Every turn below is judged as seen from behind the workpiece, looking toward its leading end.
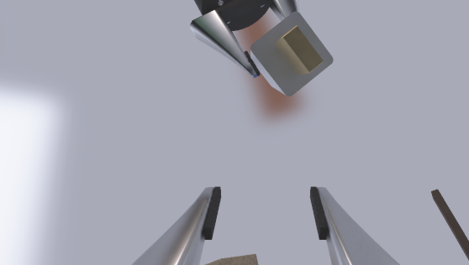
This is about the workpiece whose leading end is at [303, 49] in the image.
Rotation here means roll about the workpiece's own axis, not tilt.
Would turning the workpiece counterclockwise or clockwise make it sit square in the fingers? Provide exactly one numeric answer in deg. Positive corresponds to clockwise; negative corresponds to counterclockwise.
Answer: -11.0
